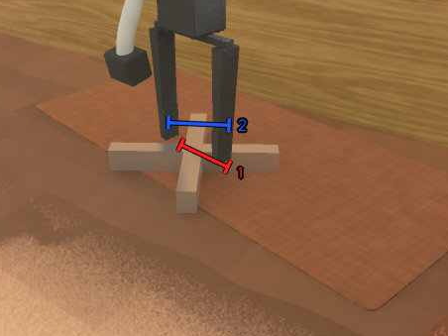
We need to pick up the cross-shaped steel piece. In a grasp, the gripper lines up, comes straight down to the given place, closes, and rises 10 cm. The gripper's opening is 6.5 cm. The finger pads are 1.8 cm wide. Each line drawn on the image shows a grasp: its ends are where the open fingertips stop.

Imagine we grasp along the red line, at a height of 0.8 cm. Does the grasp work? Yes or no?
No
